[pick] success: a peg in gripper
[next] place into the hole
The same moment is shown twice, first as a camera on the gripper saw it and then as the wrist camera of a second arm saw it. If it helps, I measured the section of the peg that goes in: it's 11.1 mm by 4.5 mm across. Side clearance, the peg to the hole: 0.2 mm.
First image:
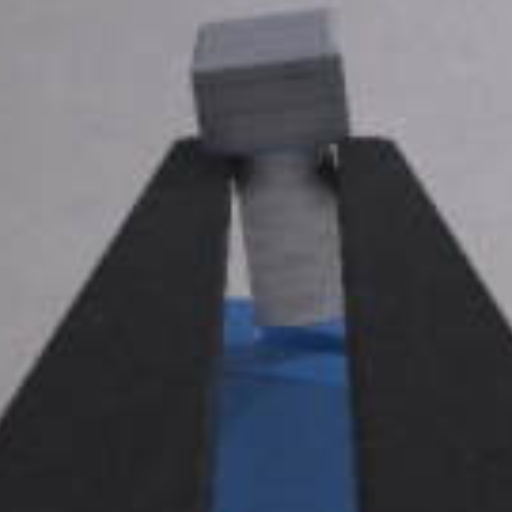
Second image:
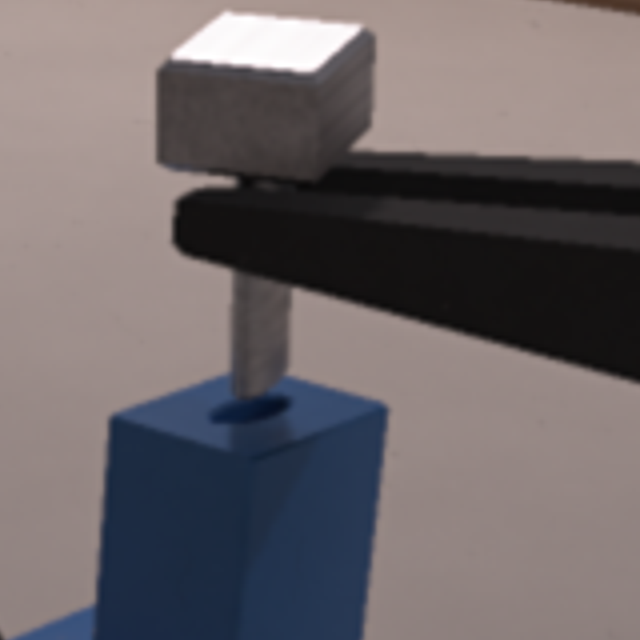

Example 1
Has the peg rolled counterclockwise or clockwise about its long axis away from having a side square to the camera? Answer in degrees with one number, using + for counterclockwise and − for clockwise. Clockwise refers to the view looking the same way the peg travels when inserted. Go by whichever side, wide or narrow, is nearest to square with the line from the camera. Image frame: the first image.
-3
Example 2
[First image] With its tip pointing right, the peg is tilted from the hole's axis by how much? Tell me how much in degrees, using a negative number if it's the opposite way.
7
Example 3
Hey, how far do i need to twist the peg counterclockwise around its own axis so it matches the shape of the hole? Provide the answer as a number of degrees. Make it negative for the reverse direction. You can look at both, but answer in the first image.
-15
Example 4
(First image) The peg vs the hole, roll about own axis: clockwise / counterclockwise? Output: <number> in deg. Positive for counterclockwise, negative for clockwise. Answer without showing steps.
15
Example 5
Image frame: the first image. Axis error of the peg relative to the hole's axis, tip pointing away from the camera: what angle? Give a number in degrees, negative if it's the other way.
-1
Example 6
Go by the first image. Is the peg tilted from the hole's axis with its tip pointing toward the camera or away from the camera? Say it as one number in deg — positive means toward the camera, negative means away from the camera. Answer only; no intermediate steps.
1
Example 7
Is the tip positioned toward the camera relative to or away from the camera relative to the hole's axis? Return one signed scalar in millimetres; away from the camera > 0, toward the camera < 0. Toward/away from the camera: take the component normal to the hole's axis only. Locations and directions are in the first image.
-0.7
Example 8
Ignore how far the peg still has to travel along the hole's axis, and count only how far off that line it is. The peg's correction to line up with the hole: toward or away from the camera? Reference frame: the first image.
Away
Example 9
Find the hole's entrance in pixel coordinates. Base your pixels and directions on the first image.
(305, 341)
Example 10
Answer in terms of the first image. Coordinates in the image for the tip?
(304, 320)
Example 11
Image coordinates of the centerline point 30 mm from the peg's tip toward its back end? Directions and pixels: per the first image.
(270, 68)
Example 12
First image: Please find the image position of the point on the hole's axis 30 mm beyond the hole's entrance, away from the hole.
(306, 93)
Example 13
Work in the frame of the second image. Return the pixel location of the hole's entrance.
(250, 409)
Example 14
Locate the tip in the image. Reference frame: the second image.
(259, 380)
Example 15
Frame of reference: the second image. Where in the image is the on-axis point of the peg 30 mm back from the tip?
(266, 83)
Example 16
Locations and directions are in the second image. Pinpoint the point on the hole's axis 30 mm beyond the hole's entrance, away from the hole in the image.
(279, 106)
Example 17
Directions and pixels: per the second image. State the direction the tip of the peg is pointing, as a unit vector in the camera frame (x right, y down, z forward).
[0.07, 0.87, 0.49]
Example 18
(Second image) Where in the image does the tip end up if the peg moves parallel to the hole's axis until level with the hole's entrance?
(256, 410)
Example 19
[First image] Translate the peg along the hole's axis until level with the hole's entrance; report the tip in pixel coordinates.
(303, 344)
